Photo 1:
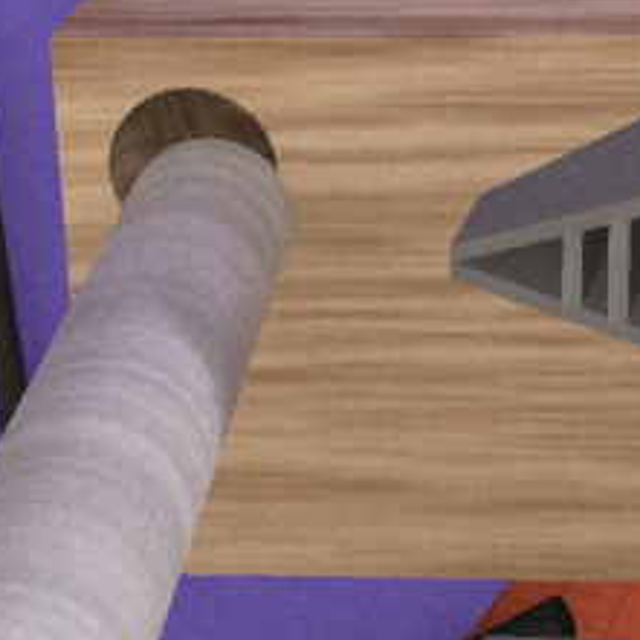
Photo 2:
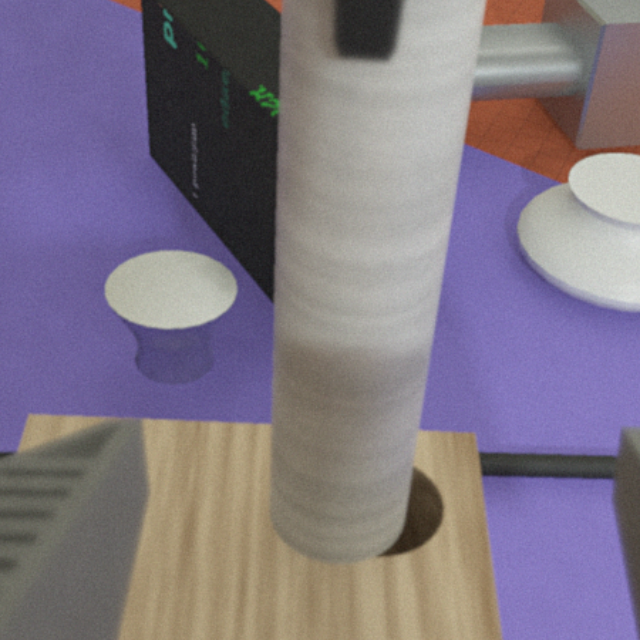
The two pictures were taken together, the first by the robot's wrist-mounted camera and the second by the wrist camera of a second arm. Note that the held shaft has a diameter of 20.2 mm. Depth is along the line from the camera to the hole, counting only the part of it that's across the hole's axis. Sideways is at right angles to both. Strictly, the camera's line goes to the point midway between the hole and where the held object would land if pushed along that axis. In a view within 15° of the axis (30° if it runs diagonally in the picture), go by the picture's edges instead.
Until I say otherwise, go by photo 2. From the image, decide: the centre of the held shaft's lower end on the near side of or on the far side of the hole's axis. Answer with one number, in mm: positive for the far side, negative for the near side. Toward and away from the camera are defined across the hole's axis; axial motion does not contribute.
-3

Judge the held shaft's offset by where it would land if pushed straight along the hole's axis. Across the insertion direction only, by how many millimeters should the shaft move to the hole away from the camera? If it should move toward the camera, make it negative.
+3 mm

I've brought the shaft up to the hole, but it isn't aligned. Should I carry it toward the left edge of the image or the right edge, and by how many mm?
The right edge, 6 mm

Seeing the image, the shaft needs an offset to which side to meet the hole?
The right

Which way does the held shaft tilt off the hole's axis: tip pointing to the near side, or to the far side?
far side

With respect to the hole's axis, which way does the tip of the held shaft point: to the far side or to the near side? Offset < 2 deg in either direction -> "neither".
far side
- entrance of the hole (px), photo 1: (192, 169)
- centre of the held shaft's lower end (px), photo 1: (211, 216)
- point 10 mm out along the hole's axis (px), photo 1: (169, 210)
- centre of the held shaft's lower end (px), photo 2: (337, 509)
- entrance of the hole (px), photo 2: (375, 503)
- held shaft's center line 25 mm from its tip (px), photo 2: (348, 389)
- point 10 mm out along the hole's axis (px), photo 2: (381, 456)
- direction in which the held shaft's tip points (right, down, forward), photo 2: [-0.09, 0.71, 0.70]
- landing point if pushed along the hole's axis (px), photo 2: (337, 512)
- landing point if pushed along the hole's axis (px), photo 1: (212, 213)

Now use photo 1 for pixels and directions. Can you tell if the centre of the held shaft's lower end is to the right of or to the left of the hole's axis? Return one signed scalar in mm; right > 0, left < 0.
5

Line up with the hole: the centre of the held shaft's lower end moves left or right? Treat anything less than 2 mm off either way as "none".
left
